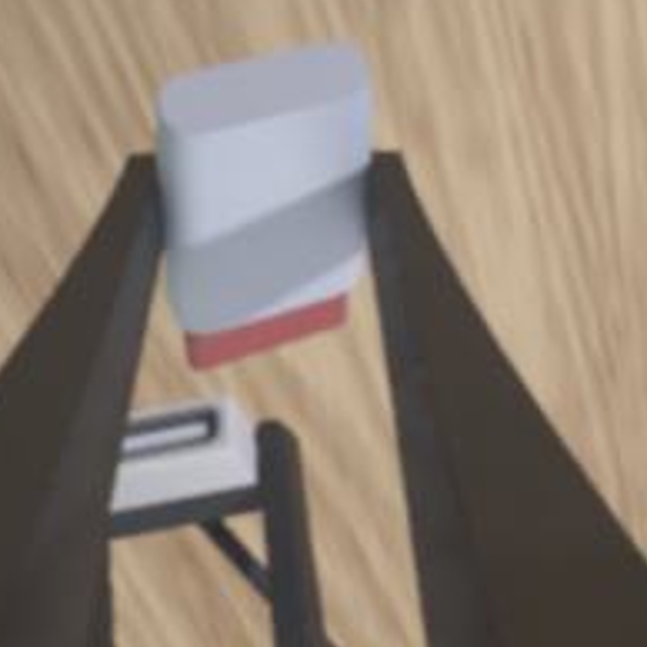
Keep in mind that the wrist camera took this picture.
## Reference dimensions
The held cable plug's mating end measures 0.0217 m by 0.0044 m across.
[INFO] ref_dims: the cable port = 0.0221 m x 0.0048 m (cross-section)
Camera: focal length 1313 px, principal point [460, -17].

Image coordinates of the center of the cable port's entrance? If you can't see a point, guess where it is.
[138, 438]

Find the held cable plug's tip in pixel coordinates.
[267, 336]

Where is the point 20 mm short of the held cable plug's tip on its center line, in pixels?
[266, 240]

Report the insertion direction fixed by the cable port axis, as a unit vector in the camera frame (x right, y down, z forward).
[0.14, 0.64, 0.75]

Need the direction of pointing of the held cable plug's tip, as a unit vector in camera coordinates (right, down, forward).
[-0.09, 0.77, 0.63]

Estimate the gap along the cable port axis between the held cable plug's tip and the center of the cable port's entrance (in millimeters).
8.6

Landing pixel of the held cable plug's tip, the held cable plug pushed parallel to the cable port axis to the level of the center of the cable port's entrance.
[282, 364]

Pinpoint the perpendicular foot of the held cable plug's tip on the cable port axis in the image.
[117, 413]

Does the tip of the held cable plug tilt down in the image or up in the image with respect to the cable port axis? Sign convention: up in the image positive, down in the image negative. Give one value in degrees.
-9.9

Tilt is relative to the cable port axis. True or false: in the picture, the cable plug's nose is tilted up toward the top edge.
False

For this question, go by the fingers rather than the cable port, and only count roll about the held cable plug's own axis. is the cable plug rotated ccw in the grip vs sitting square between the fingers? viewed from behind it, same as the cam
yes

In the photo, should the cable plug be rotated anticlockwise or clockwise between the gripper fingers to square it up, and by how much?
It should be rotated 19.2° clockwise between the fingers.

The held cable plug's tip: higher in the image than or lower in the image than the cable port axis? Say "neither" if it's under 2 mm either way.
Higher

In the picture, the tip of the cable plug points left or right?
left

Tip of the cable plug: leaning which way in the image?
Left

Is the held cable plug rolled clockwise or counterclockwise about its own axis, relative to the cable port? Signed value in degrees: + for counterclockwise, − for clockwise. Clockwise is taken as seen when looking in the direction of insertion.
+17.0

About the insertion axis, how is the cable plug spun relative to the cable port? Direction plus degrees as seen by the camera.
CCW 17.0°

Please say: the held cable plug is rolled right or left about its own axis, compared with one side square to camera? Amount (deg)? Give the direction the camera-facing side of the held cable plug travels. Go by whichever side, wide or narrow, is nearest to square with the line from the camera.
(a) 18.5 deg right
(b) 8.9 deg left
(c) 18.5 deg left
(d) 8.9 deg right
a

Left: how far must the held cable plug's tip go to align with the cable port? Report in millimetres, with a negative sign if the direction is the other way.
+19.0

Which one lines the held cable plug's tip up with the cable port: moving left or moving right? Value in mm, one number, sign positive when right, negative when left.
-19.0

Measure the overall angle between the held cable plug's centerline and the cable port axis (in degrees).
16.5
